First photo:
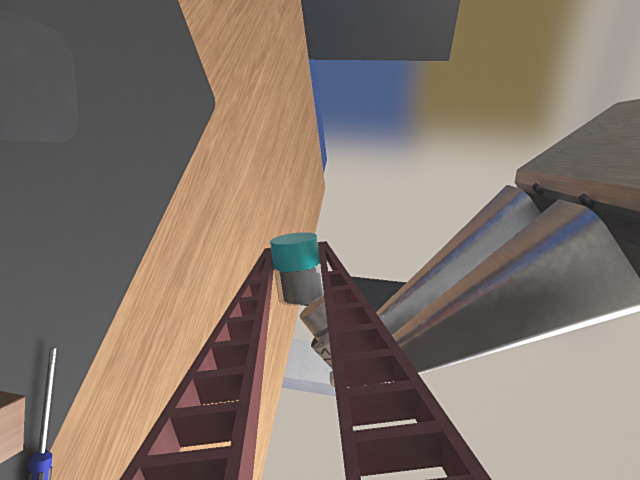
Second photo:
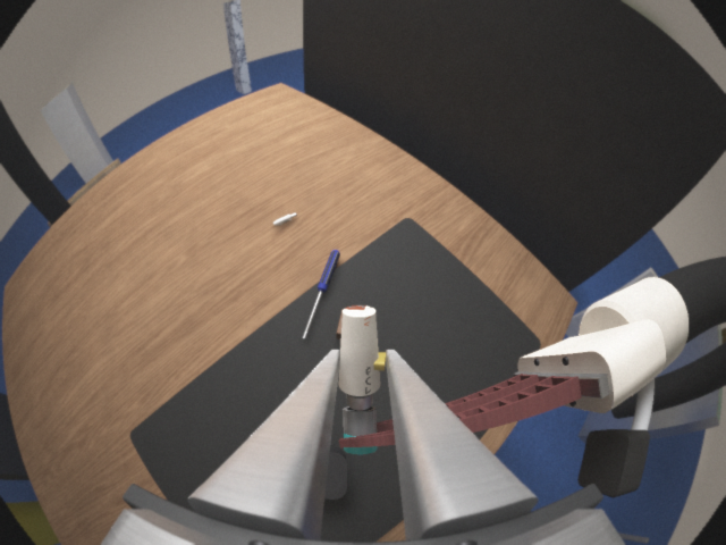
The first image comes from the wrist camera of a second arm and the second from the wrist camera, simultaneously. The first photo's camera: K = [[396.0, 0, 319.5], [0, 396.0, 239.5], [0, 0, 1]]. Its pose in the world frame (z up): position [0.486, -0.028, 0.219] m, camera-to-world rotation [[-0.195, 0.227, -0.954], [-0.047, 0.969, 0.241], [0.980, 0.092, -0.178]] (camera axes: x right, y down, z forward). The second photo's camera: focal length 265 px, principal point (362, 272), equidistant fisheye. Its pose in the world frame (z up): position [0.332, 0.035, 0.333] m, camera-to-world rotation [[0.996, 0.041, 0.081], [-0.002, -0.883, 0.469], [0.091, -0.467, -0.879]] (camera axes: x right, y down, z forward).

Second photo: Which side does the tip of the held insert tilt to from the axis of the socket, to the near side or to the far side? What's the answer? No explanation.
Far side

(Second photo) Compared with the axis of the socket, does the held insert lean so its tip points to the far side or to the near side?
Far side

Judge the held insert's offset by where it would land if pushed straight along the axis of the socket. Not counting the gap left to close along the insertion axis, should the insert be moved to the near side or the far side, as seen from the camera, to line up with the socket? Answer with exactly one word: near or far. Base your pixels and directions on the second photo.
far

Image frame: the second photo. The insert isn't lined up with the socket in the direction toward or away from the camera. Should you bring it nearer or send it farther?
Farther
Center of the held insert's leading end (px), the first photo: (312, 306)
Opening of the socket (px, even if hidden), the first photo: (301, 297)
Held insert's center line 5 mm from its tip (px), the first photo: (320, 315)
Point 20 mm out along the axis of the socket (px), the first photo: (307, 343)
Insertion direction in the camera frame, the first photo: [-0.11, -0.96, -0.24]
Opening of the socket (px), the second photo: (359, 408)
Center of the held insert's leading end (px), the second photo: (359, 402)
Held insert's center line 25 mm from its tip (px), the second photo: (359, 362)
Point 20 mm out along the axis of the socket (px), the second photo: (359, 372)
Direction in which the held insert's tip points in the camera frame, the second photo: [0.00, 0.98, 0.20]
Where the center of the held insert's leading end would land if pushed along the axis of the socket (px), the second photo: (359, 409)
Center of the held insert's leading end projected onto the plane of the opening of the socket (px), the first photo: (311, 296)
